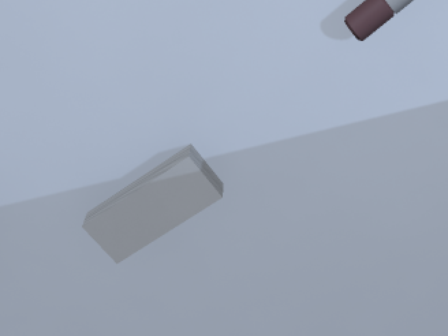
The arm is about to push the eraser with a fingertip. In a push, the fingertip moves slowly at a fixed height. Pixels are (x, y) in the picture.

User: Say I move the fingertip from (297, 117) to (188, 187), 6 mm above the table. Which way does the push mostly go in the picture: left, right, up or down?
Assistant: left

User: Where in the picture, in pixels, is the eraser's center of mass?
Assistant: (153, 205)

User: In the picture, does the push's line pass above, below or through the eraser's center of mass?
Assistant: Through it

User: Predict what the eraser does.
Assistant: It slides along with almost no turn.
